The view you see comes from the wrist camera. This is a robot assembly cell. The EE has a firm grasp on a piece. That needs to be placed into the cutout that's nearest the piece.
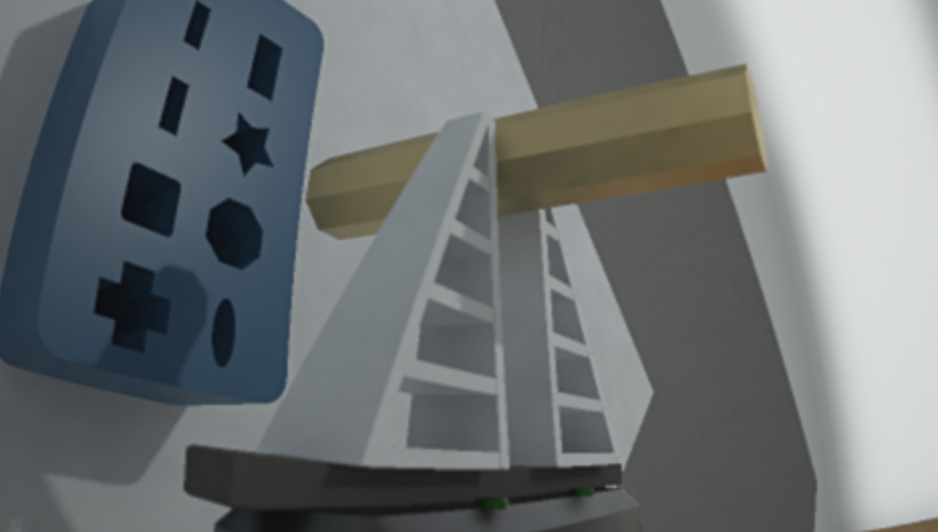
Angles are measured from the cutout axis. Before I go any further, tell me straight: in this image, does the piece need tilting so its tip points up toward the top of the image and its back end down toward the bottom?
No

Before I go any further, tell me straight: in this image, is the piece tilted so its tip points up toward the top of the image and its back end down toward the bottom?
Yes

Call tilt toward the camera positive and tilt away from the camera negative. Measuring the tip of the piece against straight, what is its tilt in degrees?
+2.2°

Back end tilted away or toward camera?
away

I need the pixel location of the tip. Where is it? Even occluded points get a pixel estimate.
(333,198)

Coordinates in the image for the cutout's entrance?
(235,233)

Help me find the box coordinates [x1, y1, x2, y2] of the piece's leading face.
[306, 159, 359, 238]

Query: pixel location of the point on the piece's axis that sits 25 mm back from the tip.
(417,182)

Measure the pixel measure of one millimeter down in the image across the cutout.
3.6

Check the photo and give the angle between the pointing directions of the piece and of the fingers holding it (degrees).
90.0°

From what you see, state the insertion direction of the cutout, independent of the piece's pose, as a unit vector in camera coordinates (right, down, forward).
[-0.87, 0.28, 0.41]

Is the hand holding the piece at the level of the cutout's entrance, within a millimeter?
no

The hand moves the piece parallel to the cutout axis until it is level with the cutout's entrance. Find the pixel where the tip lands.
(235,235)

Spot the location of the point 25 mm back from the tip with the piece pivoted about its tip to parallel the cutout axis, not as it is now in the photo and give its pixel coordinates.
(411,170)

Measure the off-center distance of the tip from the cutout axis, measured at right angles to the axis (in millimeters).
0.4 mm
